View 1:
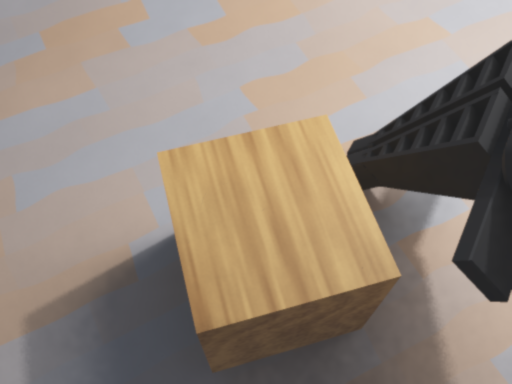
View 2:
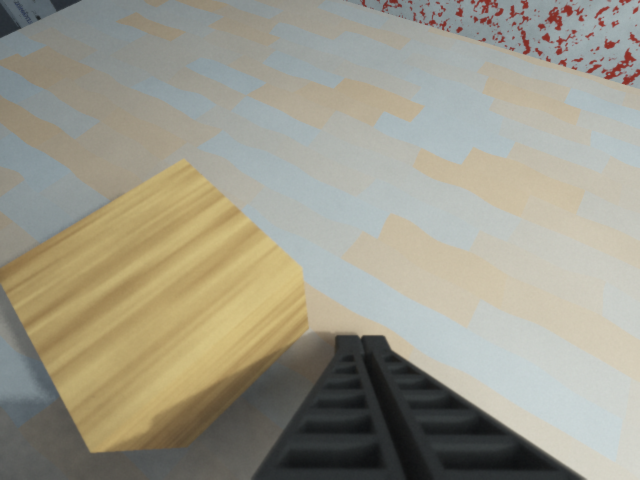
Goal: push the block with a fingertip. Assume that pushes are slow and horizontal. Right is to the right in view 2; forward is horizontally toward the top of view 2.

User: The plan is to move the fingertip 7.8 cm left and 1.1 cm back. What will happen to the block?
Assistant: It slides, and turns clockwise by about 30° (seen from above).

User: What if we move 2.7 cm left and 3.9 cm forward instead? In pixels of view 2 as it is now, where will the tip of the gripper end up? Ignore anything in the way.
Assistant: (298, 268)

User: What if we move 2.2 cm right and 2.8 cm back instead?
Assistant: (426, 432)
